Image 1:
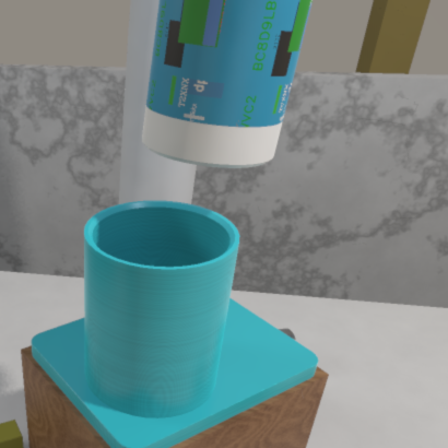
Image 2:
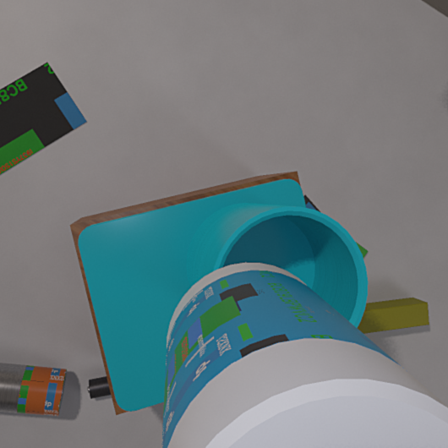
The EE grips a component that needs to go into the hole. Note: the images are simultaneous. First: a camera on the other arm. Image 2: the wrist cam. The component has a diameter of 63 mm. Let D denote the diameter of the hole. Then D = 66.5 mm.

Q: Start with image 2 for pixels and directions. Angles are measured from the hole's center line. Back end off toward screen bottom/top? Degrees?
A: Toward screen bottom, 2°
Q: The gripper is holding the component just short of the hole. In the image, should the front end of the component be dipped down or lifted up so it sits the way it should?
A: down
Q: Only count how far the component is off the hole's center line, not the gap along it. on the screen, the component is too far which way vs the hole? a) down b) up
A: a
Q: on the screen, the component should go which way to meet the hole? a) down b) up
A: b
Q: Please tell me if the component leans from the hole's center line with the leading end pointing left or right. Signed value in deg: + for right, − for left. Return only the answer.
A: 6
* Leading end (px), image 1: [206, 150]
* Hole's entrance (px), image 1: [160, 231]
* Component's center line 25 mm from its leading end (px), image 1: [216, 95]
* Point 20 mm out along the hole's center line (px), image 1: [163, 191]
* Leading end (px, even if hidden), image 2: [248, 342]
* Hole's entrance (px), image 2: [291, 288]
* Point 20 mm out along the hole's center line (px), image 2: [306, 296]
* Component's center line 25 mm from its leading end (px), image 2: [258, 365]
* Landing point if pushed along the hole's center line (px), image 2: [231, 323]
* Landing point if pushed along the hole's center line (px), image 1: [198, 211]
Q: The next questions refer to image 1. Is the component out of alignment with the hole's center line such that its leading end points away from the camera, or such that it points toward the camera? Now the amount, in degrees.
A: Toward, 5°
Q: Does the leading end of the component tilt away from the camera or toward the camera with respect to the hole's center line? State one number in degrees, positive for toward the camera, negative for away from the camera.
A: 5
